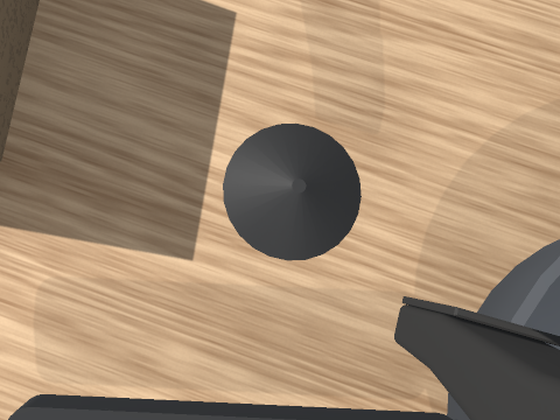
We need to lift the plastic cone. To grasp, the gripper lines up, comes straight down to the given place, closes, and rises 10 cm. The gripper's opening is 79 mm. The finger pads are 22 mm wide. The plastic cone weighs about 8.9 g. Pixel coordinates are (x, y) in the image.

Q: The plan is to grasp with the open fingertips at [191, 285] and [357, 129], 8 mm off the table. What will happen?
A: It slips out of the fingers as they lift.
